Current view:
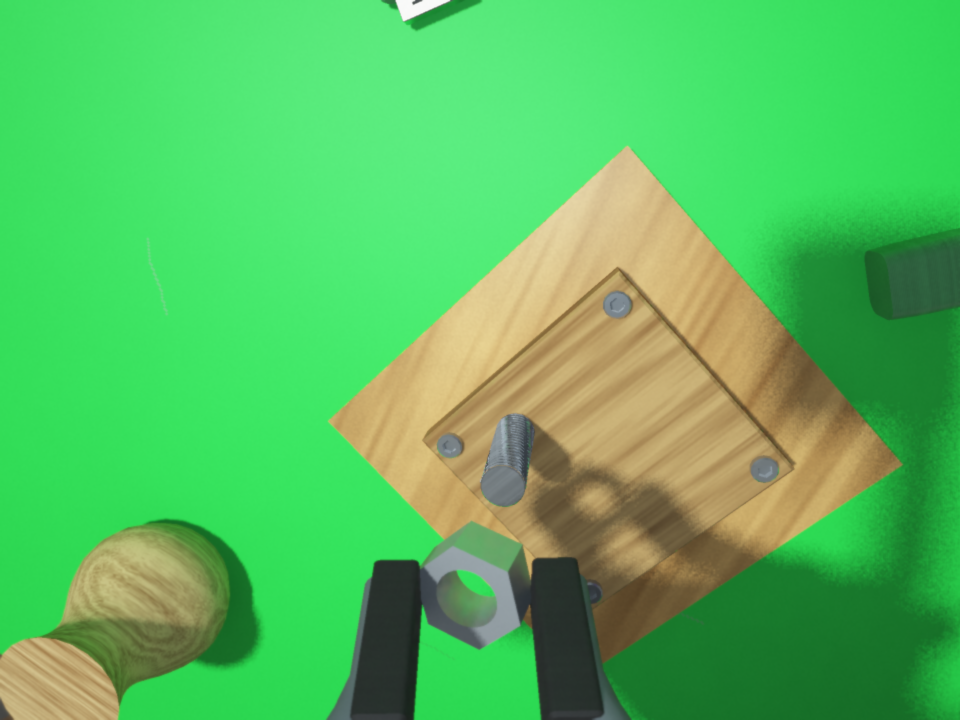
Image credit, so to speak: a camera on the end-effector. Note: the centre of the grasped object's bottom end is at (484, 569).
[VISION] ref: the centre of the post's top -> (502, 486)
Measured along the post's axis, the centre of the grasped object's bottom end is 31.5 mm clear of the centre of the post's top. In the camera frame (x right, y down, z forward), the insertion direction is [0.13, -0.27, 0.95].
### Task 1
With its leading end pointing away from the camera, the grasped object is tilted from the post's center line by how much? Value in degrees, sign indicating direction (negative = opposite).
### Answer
-3

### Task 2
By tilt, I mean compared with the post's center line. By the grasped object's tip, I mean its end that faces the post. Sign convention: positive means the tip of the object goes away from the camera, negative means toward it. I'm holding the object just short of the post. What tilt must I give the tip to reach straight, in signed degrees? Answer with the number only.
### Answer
3

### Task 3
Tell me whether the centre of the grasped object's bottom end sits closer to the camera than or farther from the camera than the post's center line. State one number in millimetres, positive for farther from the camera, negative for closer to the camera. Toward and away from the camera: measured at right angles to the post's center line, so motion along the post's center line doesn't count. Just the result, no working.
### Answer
-0.1

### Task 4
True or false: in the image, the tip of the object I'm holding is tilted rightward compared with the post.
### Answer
True

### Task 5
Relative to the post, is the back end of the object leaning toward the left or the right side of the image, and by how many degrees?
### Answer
Toward the left side, 11 degrees
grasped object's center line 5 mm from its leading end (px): (473, 586)
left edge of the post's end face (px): (480, 481)
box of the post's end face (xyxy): [480, 466, 525, 507]
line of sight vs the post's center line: 27°
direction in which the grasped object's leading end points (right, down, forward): [0.33, -0.27, 0.90]
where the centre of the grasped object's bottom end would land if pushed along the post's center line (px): (502, 486)
